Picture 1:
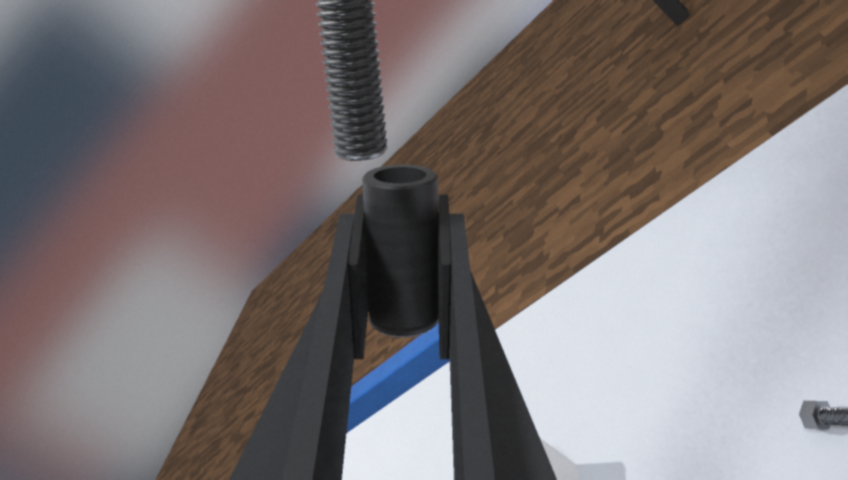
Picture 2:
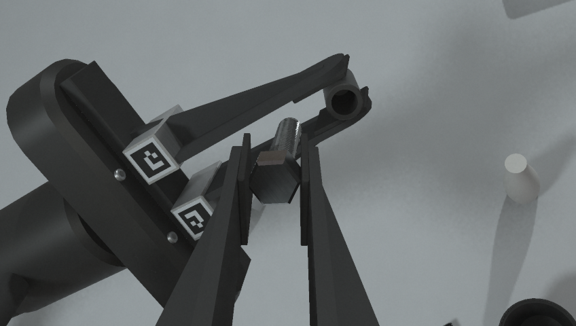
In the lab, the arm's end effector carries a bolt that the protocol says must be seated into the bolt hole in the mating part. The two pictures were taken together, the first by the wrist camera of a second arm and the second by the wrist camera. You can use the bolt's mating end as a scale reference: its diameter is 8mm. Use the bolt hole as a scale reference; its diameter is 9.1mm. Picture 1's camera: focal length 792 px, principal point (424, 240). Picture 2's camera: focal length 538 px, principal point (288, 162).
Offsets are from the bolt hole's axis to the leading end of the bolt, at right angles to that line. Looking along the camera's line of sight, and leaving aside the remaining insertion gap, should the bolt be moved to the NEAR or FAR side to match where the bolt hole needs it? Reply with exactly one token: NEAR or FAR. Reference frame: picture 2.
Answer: NEAR
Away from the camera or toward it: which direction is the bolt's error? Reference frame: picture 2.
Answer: Away from the camera.
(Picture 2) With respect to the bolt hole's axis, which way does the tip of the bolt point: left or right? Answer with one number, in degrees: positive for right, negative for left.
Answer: 5
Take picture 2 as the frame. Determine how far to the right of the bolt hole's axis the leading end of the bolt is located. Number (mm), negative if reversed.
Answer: -19.2
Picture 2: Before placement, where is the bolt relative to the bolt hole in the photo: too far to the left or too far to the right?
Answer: It's too far to the left.
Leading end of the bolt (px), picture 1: (361, 151)
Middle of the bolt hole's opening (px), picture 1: (400, 174)
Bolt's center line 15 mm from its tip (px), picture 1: (350, 48)
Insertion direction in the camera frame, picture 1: [0.02, 0.92, 0.38]
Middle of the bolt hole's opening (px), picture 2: (344, 102)
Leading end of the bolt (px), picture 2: (290, 128)
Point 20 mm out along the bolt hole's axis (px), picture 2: (350, 120)
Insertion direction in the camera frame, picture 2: [0.01, -0.39, 0.92]
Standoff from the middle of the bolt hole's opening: 9.7 mm
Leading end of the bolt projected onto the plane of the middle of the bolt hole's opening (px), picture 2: (290, 119)
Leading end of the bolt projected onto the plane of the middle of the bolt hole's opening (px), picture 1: (364, 214)
